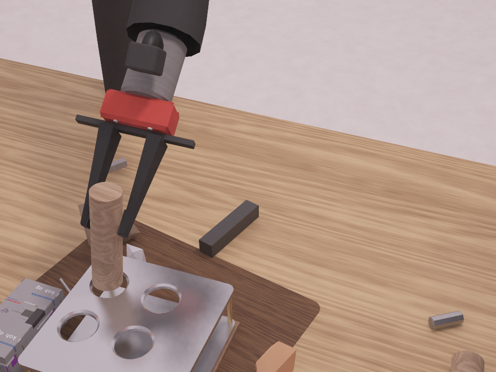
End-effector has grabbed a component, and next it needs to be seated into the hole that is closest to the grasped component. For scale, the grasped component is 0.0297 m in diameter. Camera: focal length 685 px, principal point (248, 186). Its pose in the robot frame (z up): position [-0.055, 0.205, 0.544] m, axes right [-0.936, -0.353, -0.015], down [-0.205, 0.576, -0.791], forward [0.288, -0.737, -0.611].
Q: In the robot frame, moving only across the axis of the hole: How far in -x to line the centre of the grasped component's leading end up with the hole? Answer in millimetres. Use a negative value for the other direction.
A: 2.5
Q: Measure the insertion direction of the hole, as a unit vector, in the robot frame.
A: [0.00, 0.00, -1.00]
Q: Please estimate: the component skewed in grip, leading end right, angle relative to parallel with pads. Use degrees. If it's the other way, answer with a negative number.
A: 0.0
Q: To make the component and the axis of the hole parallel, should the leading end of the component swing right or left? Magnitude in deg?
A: right, 7.1 degrees
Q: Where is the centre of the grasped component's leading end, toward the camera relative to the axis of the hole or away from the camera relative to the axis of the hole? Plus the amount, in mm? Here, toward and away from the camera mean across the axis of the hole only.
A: away, 2.7 mm
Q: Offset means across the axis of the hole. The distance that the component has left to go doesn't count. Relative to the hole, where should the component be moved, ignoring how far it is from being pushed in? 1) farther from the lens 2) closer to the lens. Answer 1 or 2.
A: 2
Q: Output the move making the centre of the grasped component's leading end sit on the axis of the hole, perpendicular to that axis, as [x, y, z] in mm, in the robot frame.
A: [-2.5, 1.5, 0.0]
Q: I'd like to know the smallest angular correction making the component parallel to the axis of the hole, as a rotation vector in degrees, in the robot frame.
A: [-4, 6, 0]
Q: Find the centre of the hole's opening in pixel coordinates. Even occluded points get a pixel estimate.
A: (109, 283)
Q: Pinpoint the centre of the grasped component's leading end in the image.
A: (107, 280)
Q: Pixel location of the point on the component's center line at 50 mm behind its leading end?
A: (106, 241)
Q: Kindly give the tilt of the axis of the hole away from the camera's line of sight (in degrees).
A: 45.6 degrees
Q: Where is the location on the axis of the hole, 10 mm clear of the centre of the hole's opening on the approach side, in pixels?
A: (107, 276)
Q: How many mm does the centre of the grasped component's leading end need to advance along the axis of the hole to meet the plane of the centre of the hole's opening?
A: 2.0 mm
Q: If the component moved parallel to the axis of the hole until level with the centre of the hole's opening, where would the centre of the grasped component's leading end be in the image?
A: (107, 281)
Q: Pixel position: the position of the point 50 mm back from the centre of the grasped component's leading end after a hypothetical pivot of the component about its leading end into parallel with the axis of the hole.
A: (100, 242)
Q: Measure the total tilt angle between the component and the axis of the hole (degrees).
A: 7.1 degrees
